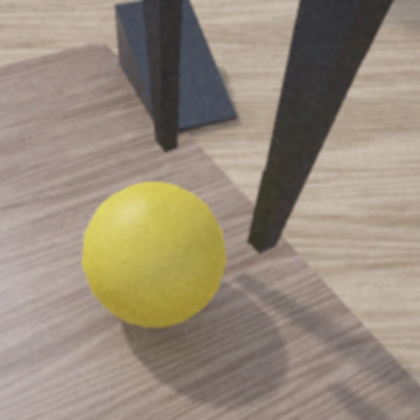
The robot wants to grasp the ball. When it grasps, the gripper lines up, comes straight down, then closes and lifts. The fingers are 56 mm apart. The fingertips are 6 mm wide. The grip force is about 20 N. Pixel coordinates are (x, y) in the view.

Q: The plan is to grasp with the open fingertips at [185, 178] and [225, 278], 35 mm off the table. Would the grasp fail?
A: Yes
